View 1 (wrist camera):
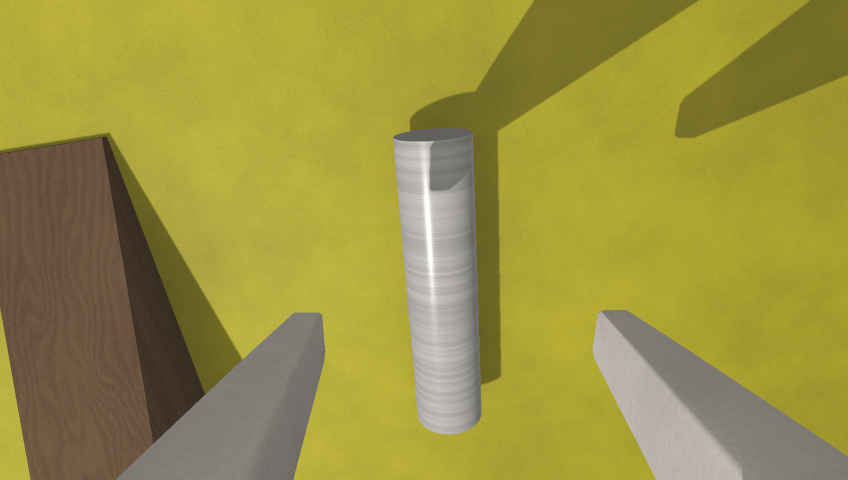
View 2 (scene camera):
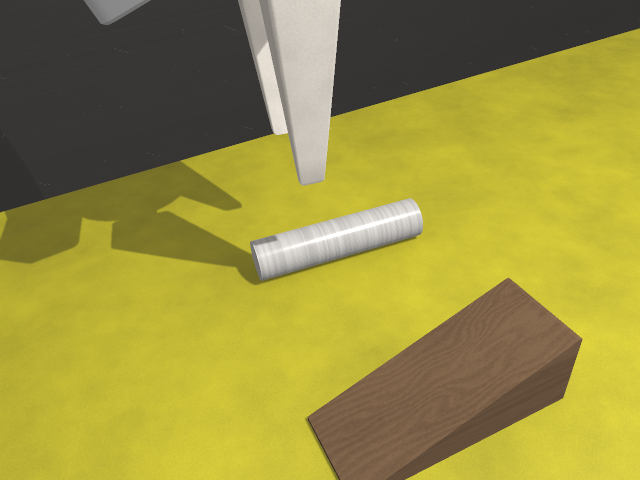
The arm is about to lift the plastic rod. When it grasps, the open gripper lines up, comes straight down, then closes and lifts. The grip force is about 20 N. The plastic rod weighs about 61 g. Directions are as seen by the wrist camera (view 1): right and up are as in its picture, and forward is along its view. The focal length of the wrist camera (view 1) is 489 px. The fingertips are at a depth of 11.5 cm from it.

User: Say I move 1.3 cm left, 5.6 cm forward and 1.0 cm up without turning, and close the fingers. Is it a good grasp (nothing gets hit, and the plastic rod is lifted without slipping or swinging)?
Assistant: No
